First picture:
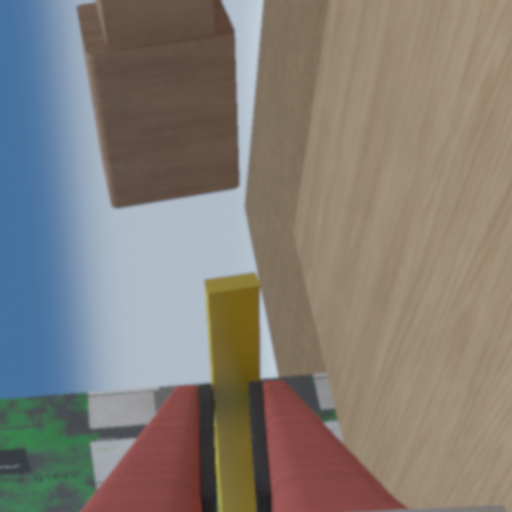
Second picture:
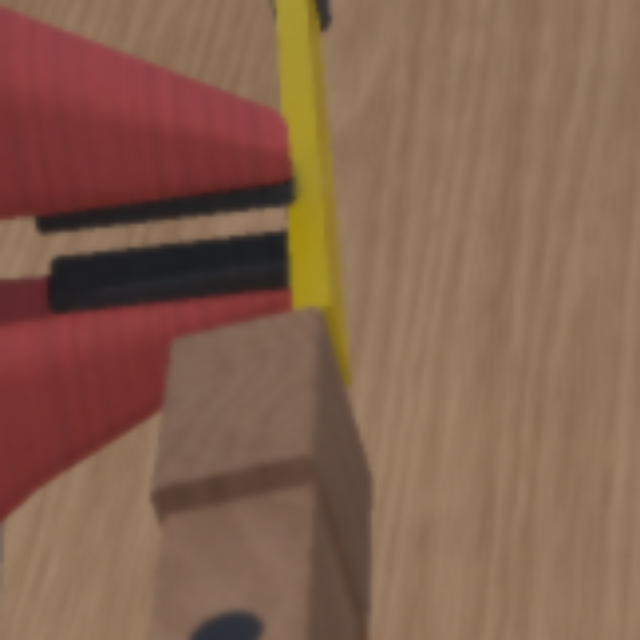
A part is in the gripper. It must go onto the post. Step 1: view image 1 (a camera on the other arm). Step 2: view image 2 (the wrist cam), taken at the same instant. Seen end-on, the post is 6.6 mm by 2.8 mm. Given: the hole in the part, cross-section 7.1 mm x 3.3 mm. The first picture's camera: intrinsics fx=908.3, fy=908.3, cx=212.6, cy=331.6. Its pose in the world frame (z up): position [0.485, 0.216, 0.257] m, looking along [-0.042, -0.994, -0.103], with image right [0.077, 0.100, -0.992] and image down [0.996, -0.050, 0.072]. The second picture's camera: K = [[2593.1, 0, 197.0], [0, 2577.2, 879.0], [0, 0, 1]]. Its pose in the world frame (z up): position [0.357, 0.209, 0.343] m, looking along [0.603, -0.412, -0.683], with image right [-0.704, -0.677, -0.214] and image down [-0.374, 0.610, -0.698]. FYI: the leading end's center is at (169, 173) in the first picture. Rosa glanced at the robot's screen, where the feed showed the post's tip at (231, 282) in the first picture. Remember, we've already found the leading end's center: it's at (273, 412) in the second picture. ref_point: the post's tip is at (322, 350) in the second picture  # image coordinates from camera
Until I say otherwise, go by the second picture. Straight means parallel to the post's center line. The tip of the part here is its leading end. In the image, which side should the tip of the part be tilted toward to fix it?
Left
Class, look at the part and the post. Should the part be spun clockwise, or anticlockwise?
clockwise
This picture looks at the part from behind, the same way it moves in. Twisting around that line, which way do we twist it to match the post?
Clockwise.
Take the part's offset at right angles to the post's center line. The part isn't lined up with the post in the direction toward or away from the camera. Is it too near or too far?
Too near
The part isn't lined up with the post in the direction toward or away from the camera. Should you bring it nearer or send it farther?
Farther
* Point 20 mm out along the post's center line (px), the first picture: (225, 140)
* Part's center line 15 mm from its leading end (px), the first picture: (156, 44)
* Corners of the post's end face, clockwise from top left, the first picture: (203, 279), (255, 271), (260, 285), (207, 293)
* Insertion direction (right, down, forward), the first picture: [0.05, 0.73, 0.68]
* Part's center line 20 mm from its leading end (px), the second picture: (260, 591)
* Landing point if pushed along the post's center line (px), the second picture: (267, 275)
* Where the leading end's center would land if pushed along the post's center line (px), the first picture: (181, 302)
